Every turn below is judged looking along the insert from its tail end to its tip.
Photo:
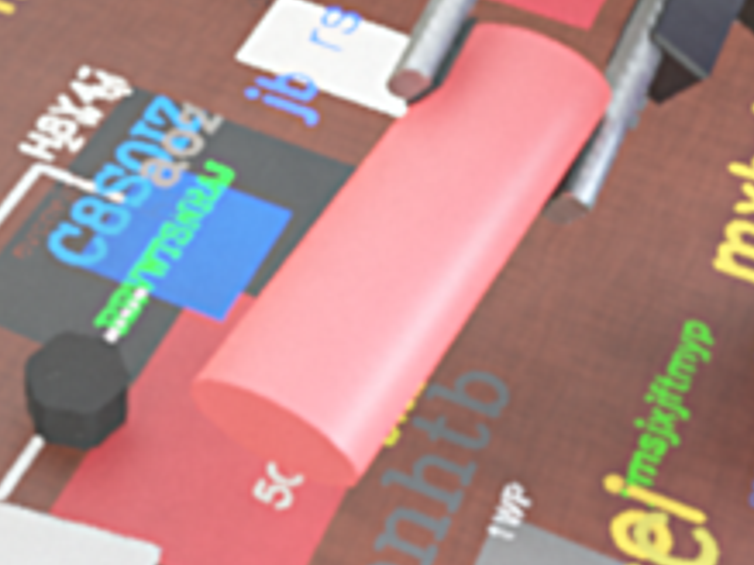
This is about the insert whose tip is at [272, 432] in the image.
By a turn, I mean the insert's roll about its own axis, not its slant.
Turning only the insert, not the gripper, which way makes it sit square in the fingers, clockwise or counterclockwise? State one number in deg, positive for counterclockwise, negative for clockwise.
31
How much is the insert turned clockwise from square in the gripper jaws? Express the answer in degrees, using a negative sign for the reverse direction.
31
